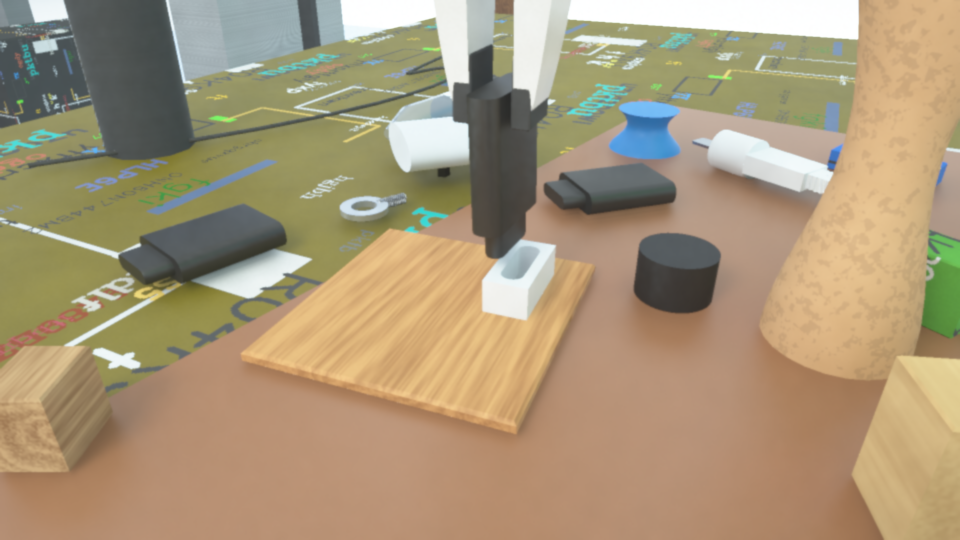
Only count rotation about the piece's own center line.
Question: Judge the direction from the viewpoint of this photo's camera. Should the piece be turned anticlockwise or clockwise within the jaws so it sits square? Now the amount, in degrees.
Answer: anticlockwise, 5.7 degrees

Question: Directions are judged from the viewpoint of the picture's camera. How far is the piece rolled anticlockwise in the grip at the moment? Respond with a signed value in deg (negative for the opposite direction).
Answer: -5.7
